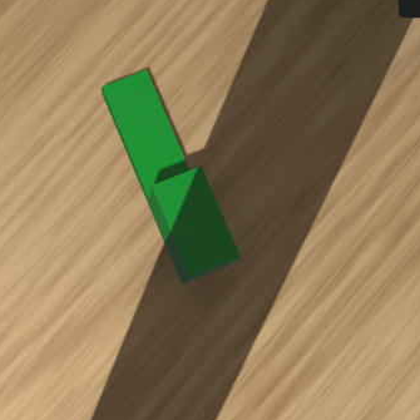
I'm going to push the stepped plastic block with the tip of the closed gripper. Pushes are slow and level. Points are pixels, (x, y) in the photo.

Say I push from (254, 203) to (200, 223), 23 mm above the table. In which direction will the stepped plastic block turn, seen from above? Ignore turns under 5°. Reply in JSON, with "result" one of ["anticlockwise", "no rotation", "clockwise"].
{"result": "clockwise"}

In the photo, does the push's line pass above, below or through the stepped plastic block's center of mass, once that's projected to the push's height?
Below it

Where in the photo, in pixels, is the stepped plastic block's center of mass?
(178, 202)

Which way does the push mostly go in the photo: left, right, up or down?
left
